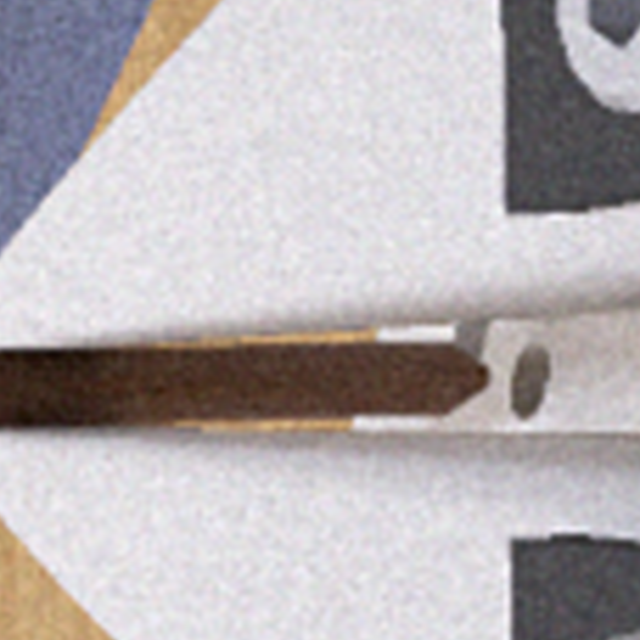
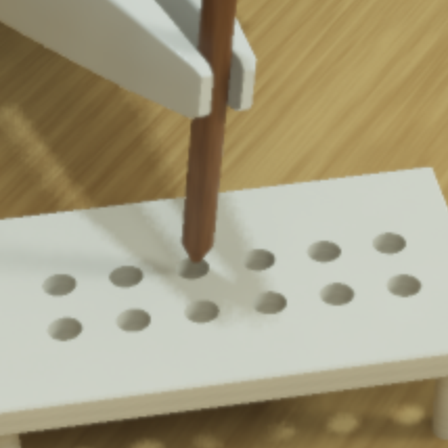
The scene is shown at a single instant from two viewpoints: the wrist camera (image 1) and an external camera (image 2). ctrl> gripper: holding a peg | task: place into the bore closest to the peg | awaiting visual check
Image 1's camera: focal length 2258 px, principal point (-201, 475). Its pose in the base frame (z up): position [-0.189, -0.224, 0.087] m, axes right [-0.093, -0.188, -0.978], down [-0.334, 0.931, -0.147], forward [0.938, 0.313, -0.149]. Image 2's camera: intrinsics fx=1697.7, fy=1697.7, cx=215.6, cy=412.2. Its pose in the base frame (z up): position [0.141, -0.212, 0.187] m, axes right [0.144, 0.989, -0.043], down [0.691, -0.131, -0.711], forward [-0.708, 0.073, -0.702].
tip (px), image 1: (484, 376)
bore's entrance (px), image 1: (529, 380)
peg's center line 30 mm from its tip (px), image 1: (35, 388)
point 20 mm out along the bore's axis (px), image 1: (229, 331)
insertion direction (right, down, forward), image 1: [0.98, 0.15, 0.15]
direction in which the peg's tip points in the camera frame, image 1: [0.97, -0.03, 0.22]
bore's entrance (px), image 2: (192, 268)
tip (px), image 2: (196, 260)
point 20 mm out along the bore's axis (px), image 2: (185, 161)
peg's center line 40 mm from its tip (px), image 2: (218, 9)
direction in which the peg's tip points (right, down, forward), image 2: [-0.08, 0.81, 0.59]
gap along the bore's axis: 2.5 mm
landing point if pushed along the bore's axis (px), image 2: (196, 272)
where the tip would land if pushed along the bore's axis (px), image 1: (520, 382)
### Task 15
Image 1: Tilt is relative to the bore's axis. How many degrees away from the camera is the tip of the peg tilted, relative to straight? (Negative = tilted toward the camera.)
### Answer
5°
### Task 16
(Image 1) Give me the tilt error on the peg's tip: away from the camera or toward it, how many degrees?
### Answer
Away from the camera, 5°
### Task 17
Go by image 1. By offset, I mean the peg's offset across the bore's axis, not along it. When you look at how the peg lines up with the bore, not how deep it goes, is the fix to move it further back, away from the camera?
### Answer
No
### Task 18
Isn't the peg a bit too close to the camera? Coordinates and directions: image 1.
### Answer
No
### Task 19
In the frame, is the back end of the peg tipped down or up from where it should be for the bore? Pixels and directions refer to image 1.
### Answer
down
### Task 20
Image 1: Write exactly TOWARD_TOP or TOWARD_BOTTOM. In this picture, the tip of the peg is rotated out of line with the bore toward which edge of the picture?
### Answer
TOWARD_TOP
